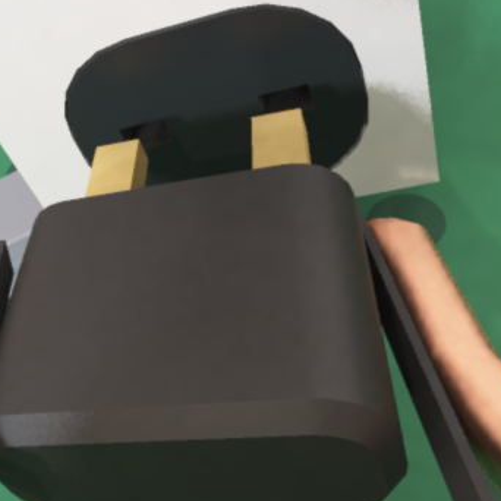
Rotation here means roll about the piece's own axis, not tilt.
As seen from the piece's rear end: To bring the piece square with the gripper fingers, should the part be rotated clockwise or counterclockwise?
Clockwise
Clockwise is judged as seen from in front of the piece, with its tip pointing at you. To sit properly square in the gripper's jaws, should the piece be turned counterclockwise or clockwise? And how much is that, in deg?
15° counterclockwise
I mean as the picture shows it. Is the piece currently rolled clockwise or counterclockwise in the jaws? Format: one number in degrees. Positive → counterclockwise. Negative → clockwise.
15
